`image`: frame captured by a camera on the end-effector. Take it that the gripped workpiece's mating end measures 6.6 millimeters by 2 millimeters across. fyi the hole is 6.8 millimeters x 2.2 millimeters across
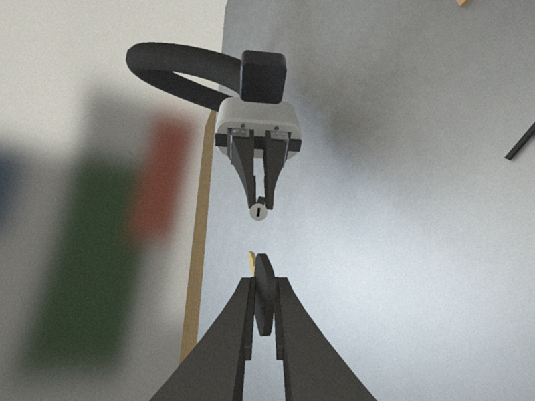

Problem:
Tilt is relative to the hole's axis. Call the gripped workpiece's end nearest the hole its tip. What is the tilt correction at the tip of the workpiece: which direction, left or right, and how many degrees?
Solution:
Right, 13.8°
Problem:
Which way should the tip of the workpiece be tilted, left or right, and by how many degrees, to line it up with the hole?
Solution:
Right, 13.8 degrees
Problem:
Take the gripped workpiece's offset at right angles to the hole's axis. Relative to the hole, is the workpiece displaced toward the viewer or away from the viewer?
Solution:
Away from the viewer
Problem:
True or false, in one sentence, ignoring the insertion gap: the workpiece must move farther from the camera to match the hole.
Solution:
False, it must not move farther from the camera.
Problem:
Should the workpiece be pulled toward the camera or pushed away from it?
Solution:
pulled
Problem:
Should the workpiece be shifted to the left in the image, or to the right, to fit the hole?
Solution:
It should be shifted to the left.
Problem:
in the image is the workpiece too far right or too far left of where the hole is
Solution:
too far right
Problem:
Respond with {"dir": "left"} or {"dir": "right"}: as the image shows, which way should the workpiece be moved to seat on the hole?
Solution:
{"dir": "left"}
